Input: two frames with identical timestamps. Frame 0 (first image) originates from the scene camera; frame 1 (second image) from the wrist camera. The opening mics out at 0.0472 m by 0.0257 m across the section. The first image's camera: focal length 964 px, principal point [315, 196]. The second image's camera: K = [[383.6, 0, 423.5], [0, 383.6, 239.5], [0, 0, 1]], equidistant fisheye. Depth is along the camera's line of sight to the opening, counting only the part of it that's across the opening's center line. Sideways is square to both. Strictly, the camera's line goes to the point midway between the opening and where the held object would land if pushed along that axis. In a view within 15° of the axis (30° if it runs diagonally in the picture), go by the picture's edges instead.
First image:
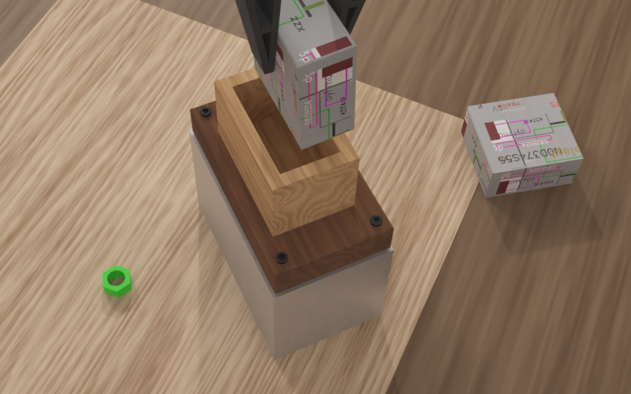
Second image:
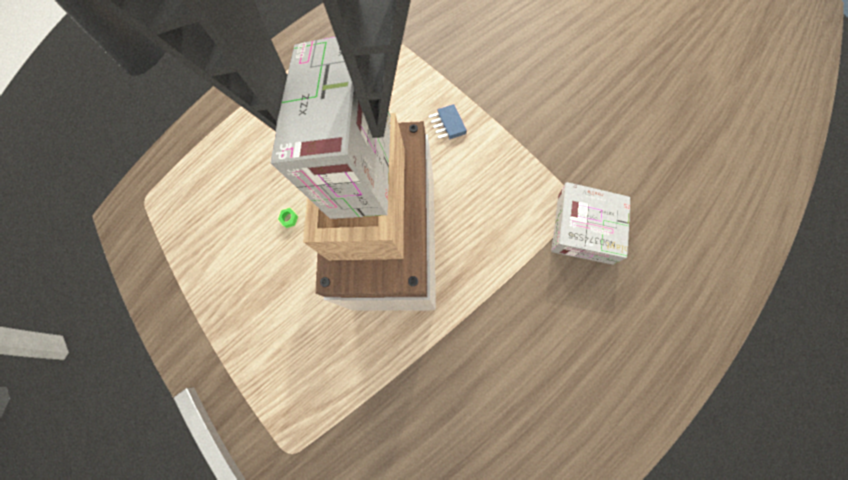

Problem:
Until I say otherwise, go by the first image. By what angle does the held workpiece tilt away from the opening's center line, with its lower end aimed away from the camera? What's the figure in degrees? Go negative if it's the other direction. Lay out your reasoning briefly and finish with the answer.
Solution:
If it were straight, the held workpiece would be seen about 39° from end-on
It's seen about 38° from end-on
Its top leans 39 - 38 = 1° closer to the camera, so its lower end points farther from the camera
So: 1
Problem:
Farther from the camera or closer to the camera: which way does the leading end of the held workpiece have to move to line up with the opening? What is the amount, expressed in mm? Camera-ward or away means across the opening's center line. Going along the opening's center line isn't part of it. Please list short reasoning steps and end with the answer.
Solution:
The first image: lower end at [303, 99], opening at [285, 118]
The second image: lower end at [361, 164], opening at [350, 173]
Let g be the gap along the axis, d the offset away from the first image's camera, and s the offset to the right in the first image
s ≈ 7.1 mm
In the first image it looks 7.7 mm out along the axis: 0.62 g + 0.79 d - 0.01 s = 7.7
In the second image it looks 5.7 mm across the axis (right is positive): 0.83 d + 0.55 s = 5.7
Solving: g = 9.8 mm, d = 2.2 mm
So: 2.2 mm closer
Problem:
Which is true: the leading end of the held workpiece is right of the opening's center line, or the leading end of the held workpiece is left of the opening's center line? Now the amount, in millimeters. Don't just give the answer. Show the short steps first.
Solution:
Lower end at [303, 99], opening at [285, 118]
Gap along the axis ≈ 9.9 mm
Pushed straight in, it lands at [303, 114]
Its miss has a component of 17.9 px right
Scale that way ≈ 2.52 px/mm
Offset = 17.9 / 2.52 = 7.1 mm
So: 7.1 mm right
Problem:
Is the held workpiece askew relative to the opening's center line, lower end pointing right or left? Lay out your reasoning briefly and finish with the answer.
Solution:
Lower end at [303, 99]
30 mm back along its center line: [301, 48]
If it were straight, that would be at [305, 46]
The difference has a component of 3.8 px left
At about 2.75 px/mm, that's 3.8 / 2.75 = 1.4 mm
Its top leans asin(1.4 / 30) = 3° that way, so its lower end points right
So: Right
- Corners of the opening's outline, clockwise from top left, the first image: [232, 86], [289, 67], [340, 151], [280, 174]
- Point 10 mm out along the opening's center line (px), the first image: [285, 102]
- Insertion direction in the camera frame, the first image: [-0.03, 0.55, 0.83]
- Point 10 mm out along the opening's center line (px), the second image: [343, 163]
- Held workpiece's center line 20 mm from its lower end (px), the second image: [346, 139]
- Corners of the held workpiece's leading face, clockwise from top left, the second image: [340, 122], [389, 116], [386, 214], [332, 217]
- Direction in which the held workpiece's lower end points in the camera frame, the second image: [0.13, 0.26, 0.96]
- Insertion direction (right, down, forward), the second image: [0.08, 0.26, 0.96]
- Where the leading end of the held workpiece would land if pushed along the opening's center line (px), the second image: [367, 175]
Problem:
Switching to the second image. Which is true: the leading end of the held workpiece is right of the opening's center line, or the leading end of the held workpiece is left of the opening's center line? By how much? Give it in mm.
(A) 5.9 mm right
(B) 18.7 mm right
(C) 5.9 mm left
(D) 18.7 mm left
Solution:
A
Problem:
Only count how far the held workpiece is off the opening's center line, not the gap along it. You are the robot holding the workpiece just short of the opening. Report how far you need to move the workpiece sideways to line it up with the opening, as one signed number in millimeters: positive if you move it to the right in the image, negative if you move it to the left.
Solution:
-5.9 mm
